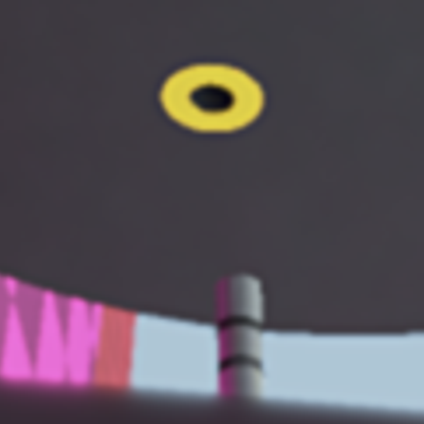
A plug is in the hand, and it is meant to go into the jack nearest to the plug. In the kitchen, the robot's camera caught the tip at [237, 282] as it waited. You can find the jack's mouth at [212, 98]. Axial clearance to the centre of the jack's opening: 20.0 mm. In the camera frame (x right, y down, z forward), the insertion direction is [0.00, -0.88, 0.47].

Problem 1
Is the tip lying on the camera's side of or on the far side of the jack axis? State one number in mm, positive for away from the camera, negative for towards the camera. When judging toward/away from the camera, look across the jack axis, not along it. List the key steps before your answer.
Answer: Tip at [237, 282], jack at [212, 98]
Gap along the axis ≈ 20.0 mm
Pushed straight in, it lands at [243, 82]
Its miss has a component of 17.6 px towards the camera
Scale that way ≈ 7.79 px/mm
Offset = 17.6 / 7.79 = 2.3 mm
=> -2.3
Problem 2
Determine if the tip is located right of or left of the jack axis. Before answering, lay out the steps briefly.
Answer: Tip at [237, 282], jack at [212, 98]
Gap along the axis ≈ 20.0 mm
Pushed straight in, it lands at [243, 82]
Its miss has a component of 31.0 px right
Scale that way ≈ 11.85 px/mm
Offset = 31.0 / 11.85 = 2.6 mm
=> right
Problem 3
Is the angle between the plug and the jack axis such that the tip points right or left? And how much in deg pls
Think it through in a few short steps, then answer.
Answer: Tip at [237, 282]
10 mm back along its center line: [241, 392]
If it were straight, that would be at [233, 393]
The difference has a component of 7.3 px right
At about 13.3 px/mm, that's 7.3 / 13.3 = 0.5 mm
Its tail end leans asin(0.5 / 10) = 3° that way, so its tip points left
=> left, 3 degrees
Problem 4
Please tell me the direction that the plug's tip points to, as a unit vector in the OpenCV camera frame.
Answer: [-0.06, -0.88, 0.47]
